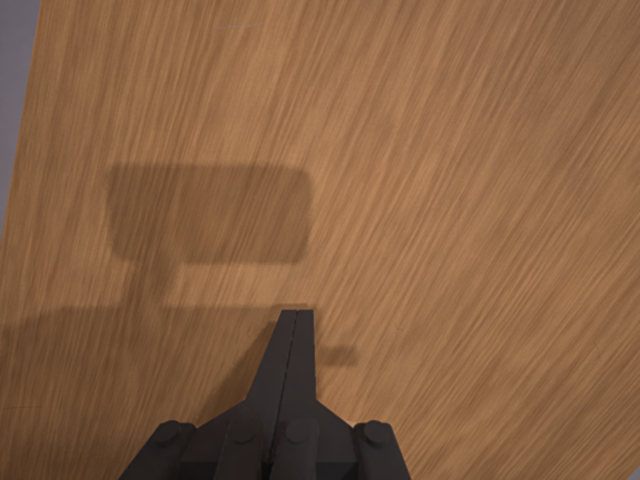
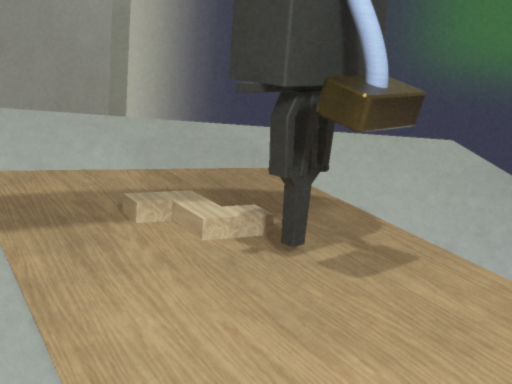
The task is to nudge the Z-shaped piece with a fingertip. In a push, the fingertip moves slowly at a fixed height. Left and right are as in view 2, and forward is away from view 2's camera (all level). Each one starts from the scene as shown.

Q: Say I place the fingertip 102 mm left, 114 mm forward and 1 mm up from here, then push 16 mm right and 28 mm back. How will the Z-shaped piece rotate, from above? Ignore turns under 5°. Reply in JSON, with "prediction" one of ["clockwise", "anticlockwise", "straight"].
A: {"prediction": "straight"}

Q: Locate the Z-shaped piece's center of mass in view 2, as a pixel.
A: (196, 213)

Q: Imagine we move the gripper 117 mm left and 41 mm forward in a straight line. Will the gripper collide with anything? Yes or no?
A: Yes

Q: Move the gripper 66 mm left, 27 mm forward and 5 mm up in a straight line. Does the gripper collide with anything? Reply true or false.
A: true

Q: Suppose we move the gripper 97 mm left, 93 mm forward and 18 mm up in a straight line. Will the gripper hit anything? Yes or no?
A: Yes
